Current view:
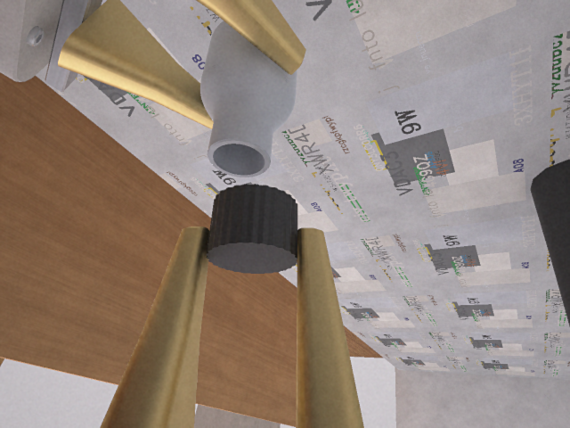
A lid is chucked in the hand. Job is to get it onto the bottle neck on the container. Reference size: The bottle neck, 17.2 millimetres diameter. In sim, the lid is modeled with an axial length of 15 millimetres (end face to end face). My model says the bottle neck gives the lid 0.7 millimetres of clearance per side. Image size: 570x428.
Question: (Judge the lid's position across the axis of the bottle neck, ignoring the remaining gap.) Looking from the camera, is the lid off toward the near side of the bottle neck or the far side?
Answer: Far side
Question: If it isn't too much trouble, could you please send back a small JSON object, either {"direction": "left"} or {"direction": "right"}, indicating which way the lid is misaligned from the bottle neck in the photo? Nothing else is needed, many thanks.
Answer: {"direction": "right"}
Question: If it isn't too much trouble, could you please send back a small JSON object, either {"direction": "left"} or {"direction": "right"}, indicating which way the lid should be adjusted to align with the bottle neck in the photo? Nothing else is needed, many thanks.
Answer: {"direction": "left"}
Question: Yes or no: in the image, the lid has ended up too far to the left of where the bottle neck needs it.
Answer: No
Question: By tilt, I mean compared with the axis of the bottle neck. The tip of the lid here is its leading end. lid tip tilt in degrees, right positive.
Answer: -2
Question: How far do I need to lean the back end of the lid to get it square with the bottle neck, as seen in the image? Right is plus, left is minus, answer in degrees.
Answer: -2°
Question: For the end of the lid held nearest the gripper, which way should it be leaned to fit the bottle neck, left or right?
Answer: left
